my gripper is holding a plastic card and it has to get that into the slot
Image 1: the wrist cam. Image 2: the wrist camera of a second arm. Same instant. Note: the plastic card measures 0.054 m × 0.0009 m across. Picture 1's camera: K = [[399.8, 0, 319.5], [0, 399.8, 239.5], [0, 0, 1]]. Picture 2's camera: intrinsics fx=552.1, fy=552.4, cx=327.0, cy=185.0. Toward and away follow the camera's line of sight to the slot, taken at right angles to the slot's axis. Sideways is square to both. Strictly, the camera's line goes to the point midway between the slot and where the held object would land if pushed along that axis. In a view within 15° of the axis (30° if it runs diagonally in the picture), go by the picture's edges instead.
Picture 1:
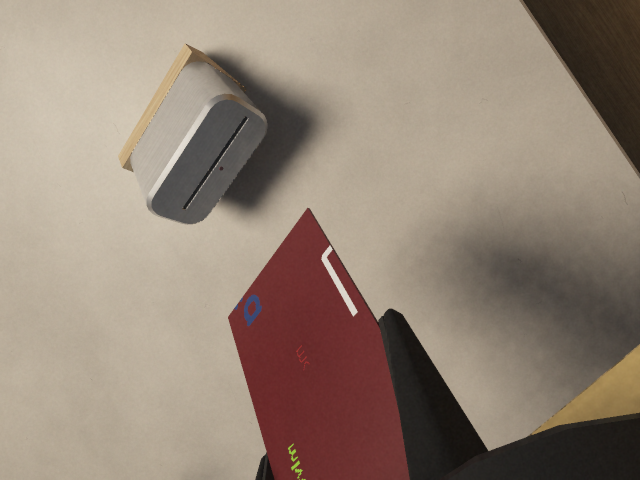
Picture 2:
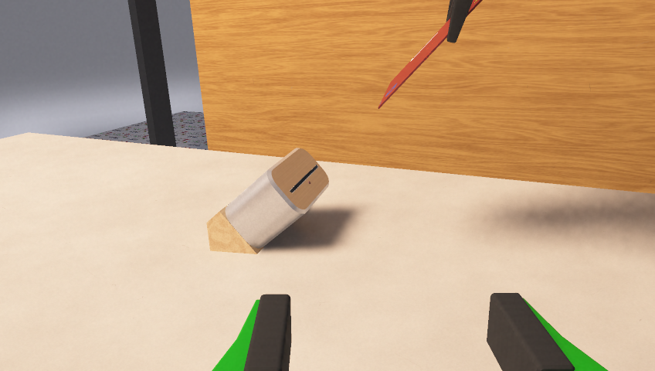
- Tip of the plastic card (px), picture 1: (265, 266)
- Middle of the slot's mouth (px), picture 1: (214, 165)
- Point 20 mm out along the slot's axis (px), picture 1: (228, 188)
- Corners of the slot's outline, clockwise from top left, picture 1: (244, 117), (247, 119), (186, 208), (183, 207)
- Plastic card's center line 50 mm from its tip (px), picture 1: (319, 396)
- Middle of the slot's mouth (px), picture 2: (305, 177)
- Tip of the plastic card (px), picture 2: (385, 94)
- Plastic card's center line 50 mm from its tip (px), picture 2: (447, 28)
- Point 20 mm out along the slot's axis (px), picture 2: (327, 159)
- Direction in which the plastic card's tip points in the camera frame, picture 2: [-0.62, 0.63, 0.46]
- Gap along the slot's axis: 7.3 cm
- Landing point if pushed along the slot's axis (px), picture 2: (297, 169)
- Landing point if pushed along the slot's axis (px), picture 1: (201, 158)
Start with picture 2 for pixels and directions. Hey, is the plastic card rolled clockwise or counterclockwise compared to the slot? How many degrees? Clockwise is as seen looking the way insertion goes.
Counterclockwise, 6 degrees
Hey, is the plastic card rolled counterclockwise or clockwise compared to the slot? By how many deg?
Counterclockwise, 6 degrees
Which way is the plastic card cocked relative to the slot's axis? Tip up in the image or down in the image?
Down
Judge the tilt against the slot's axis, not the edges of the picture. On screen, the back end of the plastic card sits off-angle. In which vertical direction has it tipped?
Up
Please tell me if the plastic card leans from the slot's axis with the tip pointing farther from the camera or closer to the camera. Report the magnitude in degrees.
Farther, 4 degrees
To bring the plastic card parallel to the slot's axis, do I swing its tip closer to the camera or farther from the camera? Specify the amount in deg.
Closer, 4 degrees
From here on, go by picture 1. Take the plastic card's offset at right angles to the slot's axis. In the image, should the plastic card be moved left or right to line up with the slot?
Right
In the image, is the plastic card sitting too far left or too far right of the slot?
Left
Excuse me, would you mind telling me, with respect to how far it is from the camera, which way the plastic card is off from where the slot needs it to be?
Too near the camera
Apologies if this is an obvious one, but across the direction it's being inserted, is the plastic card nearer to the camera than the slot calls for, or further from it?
nearer
